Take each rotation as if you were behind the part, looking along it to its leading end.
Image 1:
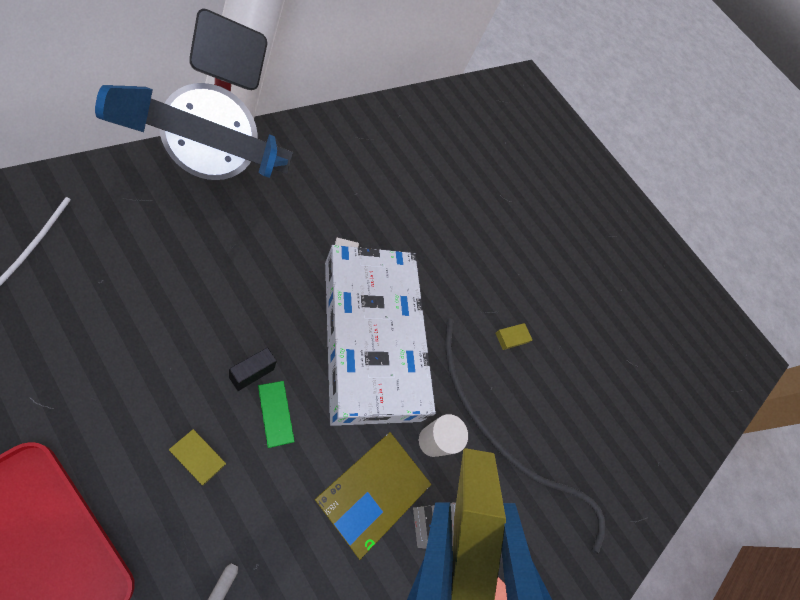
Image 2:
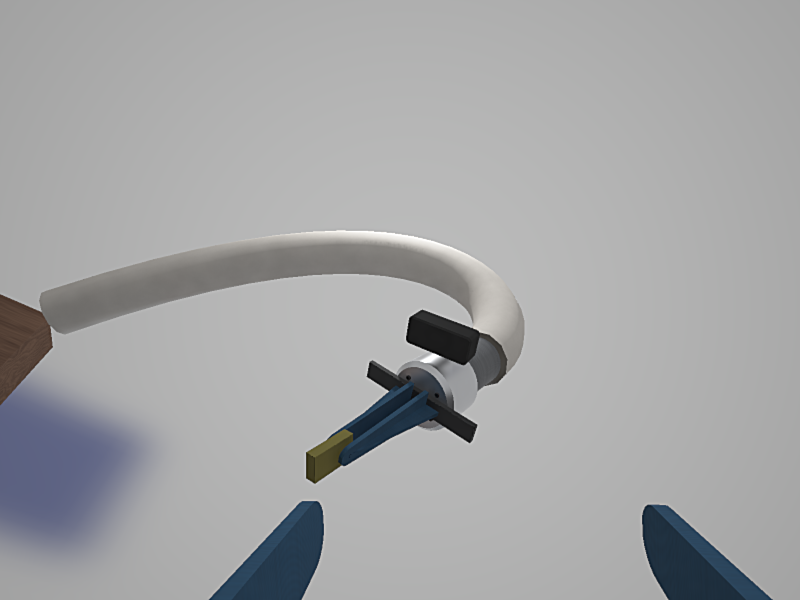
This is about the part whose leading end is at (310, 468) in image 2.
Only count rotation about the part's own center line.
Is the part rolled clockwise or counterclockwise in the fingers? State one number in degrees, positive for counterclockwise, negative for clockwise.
-10
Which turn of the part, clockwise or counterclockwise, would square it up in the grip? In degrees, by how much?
10° counterclockwise
